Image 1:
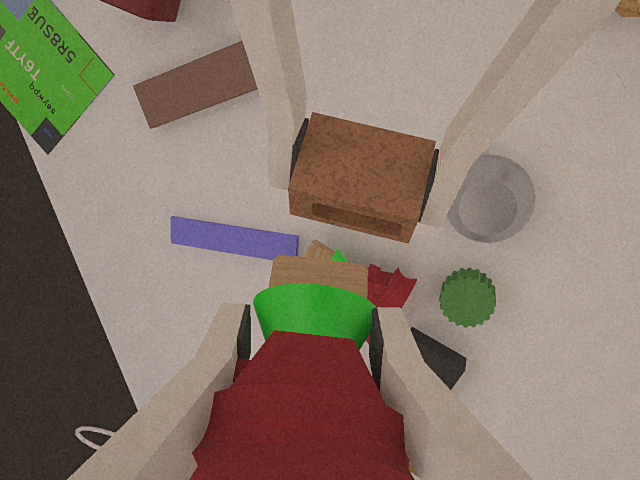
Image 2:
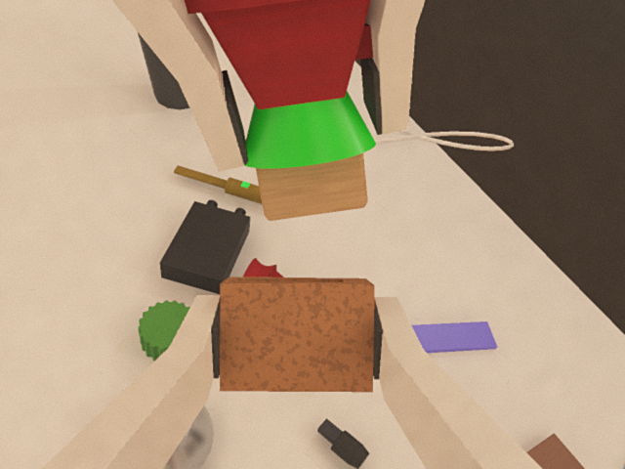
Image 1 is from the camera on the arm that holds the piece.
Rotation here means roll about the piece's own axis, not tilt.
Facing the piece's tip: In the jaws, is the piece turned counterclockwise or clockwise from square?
counterclockwise

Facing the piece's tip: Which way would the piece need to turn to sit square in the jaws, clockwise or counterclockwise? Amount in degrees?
4° clockwise

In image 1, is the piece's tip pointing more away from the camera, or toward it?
away

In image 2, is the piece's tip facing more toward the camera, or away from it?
away
